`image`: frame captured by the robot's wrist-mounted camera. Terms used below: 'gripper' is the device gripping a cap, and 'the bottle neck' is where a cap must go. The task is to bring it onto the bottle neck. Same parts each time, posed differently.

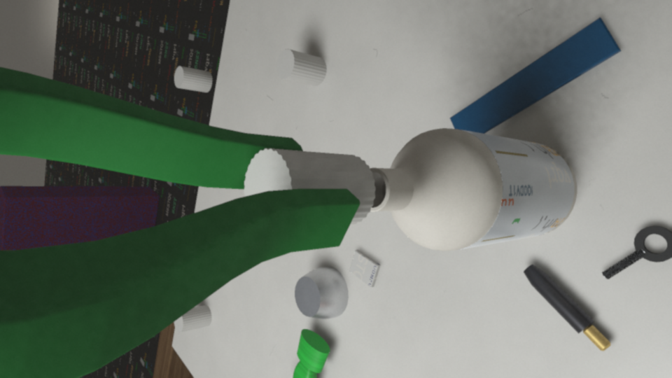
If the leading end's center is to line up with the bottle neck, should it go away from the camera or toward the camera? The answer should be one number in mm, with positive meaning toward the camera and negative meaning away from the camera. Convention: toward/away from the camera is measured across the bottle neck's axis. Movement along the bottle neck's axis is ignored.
0.0
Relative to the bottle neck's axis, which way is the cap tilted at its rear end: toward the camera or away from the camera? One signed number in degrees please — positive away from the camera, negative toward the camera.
0.0
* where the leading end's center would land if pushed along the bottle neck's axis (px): [372, 189]
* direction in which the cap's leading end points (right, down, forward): [0.72, 0.00, 0.69]

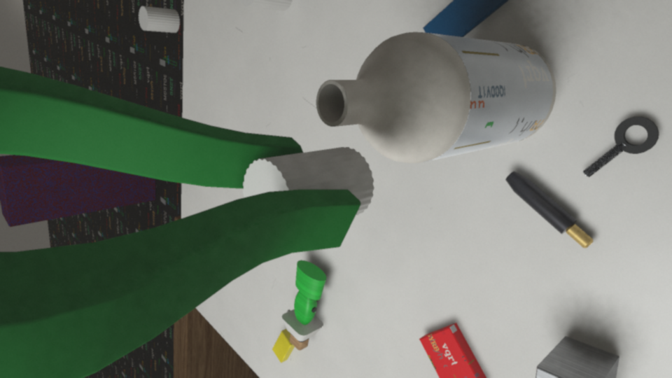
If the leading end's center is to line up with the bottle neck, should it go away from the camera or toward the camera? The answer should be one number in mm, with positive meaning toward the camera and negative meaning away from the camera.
-2.9
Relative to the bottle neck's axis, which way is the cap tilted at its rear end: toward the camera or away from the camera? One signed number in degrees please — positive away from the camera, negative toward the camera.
0.0
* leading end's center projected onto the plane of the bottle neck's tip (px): [348, 181]
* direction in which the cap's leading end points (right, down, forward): [0.72, -0.17, 0.68]

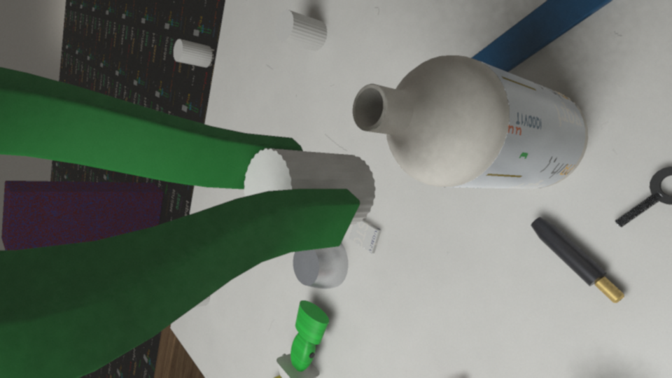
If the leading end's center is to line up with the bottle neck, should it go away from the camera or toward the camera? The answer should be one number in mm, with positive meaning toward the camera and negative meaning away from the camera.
2.7
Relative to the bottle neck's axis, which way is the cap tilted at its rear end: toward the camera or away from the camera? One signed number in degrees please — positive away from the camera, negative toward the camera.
-0.7
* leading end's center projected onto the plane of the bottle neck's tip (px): [353, 189]
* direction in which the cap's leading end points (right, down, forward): [0.72, 0.00, 0.69]

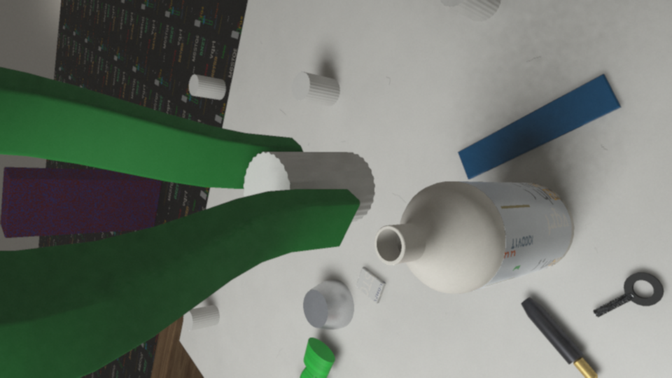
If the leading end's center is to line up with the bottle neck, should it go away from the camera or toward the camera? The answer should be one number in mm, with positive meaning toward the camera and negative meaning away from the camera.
-8.4
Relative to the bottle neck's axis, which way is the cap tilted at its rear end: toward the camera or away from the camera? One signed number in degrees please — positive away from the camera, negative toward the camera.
0.7
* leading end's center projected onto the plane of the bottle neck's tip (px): [403, 187]
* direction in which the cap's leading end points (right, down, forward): [0.73, -0.06, 0.69]

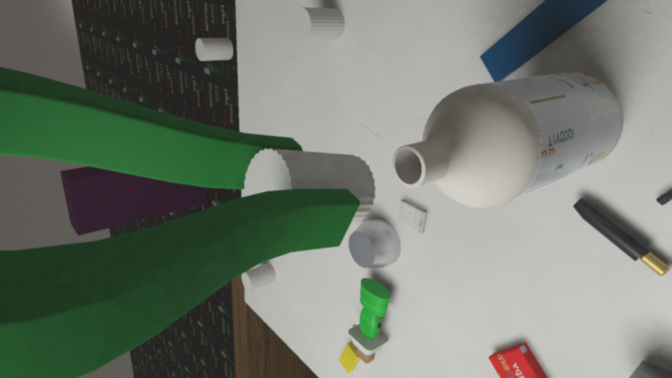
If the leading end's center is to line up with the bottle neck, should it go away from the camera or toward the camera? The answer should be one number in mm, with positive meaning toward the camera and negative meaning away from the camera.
5.1
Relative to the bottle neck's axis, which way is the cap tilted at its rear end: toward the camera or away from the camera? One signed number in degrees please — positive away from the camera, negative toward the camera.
-7.7
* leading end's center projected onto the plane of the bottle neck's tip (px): [398, 175]
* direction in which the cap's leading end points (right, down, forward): [0.72, 0.00, 0.69]

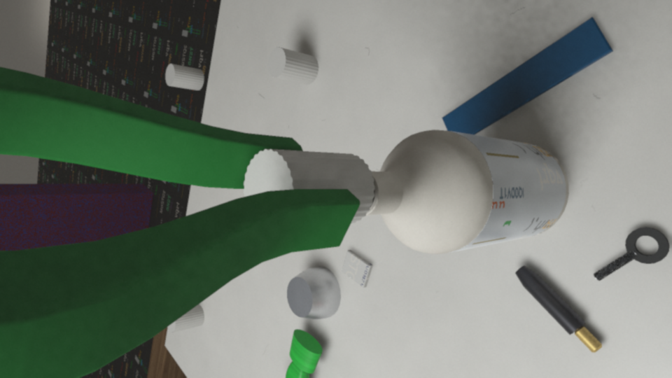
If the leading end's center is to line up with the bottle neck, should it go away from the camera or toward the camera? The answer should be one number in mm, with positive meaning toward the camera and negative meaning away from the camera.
-0.4
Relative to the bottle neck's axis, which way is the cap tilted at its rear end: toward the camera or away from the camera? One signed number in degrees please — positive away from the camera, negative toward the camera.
-0.9
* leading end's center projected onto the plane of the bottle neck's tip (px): [362, 188]
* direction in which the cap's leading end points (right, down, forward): [0.70, -0.02, 0.71]

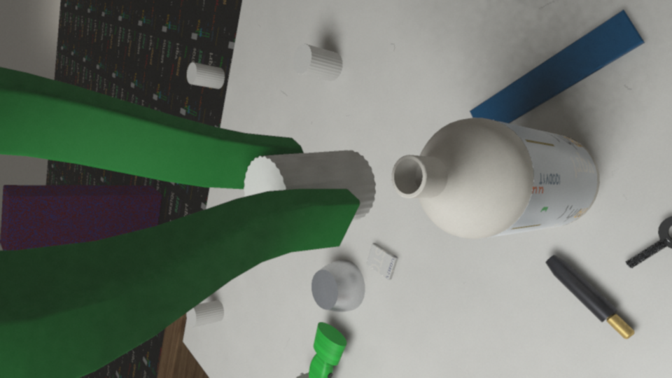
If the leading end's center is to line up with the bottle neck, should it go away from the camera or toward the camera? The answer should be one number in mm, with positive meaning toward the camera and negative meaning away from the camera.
5.7
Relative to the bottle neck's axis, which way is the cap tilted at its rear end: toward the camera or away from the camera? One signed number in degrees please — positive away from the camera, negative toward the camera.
3.4
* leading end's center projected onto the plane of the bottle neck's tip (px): [394, 185]
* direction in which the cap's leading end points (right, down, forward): [0.76, -0.11, 0.64]

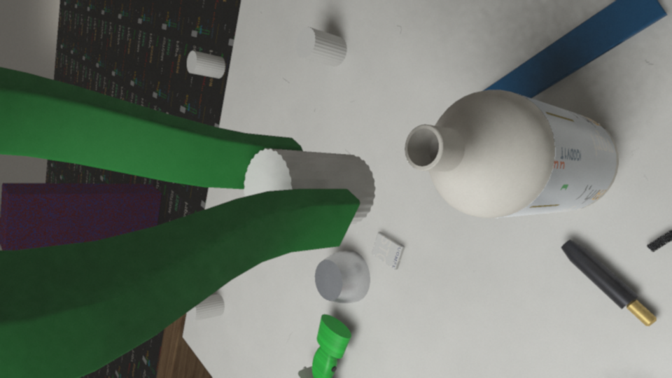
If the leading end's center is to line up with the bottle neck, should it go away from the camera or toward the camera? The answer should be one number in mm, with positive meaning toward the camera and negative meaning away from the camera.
14.5
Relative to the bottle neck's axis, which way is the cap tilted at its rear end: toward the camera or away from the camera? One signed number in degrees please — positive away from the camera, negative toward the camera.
-0.1
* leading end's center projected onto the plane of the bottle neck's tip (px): [383, 189]
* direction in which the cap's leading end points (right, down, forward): [0.72, 0.00, 0.69]
